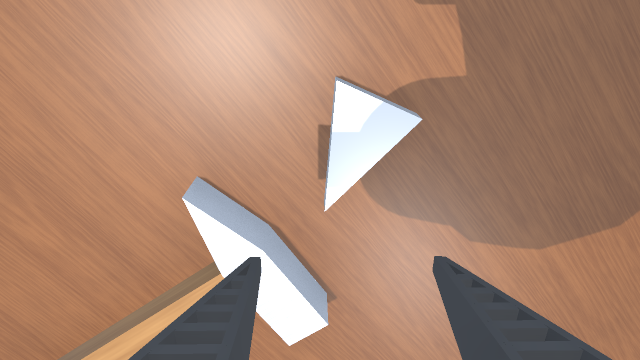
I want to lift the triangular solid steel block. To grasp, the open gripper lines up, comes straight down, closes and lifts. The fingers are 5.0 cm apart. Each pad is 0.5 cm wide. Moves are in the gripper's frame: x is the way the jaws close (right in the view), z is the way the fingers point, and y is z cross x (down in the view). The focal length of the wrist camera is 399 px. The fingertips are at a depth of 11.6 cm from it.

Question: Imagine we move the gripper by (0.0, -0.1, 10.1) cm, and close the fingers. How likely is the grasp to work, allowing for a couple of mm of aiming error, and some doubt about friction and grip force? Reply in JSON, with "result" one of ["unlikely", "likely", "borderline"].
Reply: {"result": "unlikely"}

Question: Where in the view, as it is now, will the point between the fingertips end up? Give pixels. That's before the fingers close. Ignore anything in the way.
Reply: (331, 149)

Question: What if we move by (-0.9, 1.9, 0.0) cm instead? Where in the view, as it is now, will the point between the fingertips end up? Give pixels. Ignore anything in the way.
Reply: (317, 316)

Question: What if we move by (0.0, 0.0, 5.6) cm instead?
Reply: (336, 185)

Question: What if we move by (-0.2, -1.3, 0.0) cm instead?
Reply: (341, 224)

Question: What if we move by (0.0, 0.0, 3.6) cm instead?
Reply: (339, 206)

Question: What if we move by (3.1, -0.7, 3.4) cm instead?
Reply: (426, 193)

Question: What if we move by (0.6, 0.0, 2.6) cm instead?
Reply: (359, 220)
